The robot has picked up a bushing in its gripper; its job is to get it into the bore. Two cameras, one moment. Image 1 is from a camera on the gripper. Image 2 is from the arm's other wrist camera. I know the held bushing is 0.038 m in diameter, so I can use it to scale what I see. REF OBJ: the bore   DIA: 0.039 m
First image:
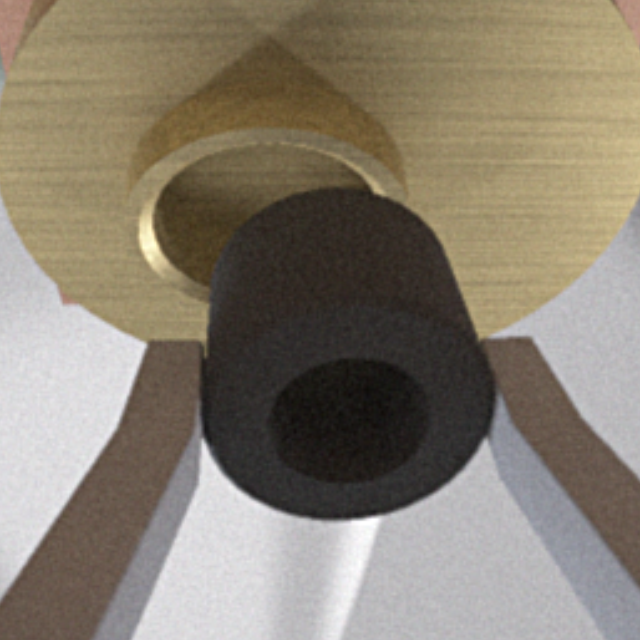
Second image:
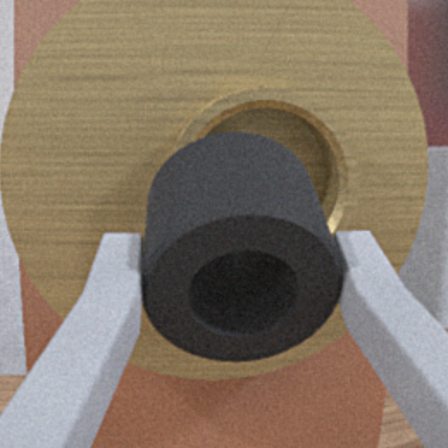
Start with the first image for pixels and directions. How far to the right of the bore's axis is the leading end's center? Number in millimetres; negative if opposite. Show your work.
Leading end at (332, 298), bore at (267, 236)
Gap along the axis ≈ 15.0 mm
Pushed straight in, it lands at (326, 226)
Its miss has a component of 59.9 px to the right
Scale that way ≈ 6.01 px/mm
Offset = 59.9 / 6.01 = 10.0 mm
So: +10.0

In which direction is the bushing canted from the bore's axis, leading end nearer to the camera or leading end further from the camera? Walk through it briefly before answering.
If it were straight, the bushing would be seen about 53° from end-on
It's seen about 32° from end-on
Its back end leans 53 - 32 = 21° nearer to the camera, so its leading end points further from the camera
So: Further
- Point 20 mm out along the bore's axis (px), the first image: (269, 335)
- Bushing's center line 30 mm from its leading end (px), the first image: (350, 423)
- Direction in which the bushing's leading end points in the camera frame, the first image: [0.00, -0.43, 0.90]
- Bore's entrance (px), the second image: (265, 186)
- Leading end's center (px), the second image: (231, 208)
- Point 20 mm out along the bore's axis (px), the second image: (278, 201)
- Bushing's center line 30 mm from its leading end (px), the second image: (243, 294)
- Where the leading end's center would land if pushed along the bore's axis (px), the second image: (226, 196)

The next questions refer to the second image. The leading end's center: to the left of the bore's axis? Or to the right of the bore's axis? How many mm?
Left, 9.8 mm
